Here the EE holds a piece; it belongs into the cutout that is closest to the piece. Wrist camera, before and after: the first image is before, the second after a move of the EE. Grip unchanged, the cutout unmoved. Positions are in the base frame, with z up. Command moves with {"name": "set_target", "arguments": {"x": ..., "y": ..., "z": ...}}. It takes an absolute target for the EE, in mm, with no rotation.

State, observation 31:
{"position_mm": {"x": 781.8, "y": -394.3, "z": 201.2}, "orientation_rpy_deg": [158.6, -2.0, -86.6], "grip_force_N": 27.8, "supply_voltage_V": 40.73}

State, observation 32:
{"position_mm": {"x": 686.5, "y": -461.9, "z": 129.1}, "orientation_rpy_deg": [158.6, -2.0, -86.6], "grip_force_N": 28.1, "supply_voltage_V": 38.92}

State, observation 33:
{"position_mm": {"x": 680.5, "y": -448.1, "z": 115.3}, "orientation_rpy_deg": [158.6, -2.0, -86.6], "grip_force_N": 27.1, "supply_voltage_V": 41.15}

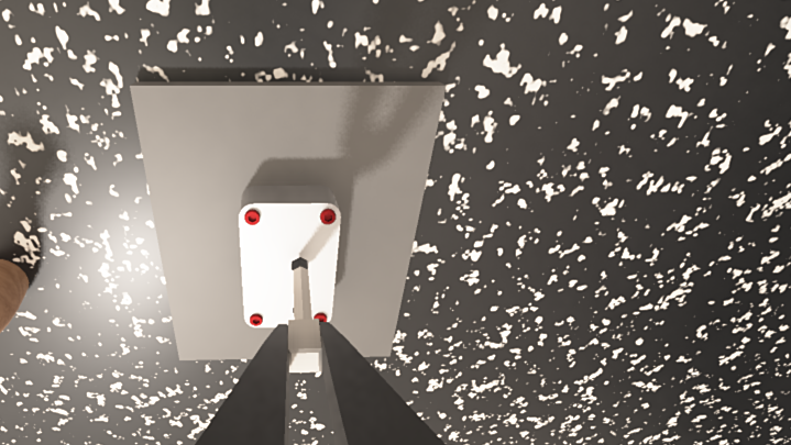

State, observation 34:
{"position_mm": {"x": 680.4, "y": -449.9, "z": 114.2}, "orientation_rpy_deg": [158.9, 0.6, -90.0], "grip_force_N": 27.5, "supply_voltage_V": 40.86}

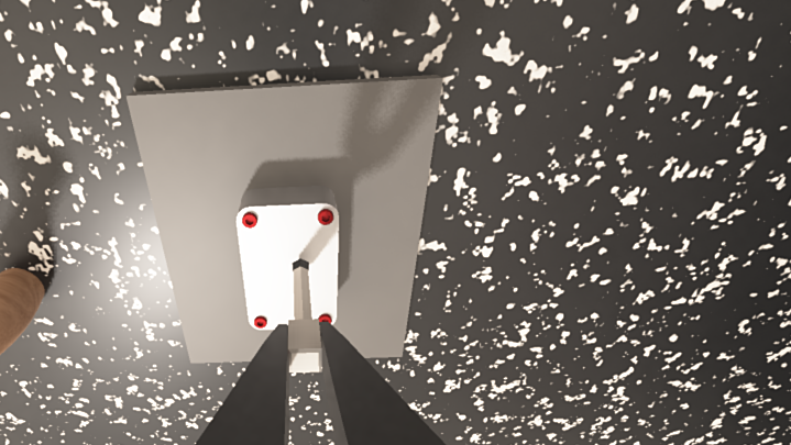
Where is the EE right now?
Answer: {"x": 680.4, "y": -449.9, "z": 114.2}
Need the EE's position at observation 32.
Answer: {"x": 686.5, "y": -461.9, "z": 129.1}
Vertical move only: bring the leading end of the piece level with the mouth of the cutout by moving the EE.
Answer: {"name": "set_target", "arguments": {"x": 680.4, "y": -449.9, "z": 108.6}}
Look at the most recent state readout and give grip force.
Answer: 27.5 N
